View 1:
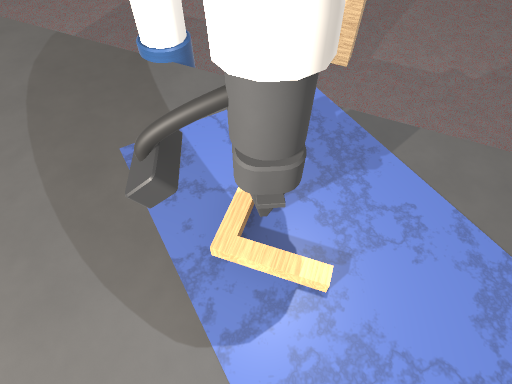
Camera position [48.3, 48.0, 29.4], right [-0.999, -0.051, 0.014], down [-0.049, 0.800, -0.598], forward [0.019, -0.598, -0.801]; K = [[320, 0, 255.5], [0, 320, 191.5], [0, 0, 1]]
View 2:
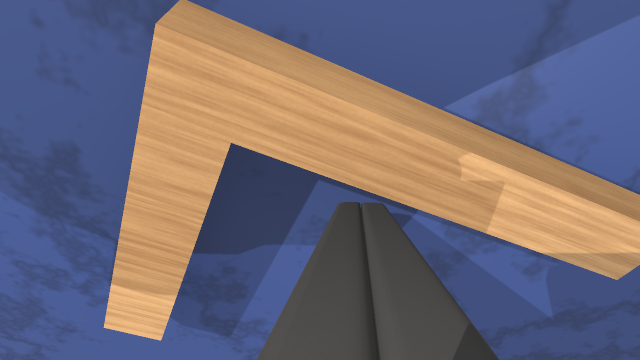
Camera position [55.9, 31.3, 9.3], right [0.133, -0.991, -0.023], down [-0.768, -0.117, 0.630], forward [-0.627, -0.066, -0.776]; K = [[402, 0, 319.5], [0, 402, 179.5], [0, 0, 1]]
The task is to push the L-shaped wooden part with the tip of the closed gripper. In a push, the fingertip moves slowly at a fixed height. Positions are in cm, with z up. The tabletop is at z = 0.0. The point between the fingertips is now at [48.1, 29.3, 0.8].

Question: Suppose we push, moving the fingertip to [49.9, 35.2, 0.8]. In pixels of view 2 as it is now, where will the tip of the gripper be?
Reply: [142, 131]

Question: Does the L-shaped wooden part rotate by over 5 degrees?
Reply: No.
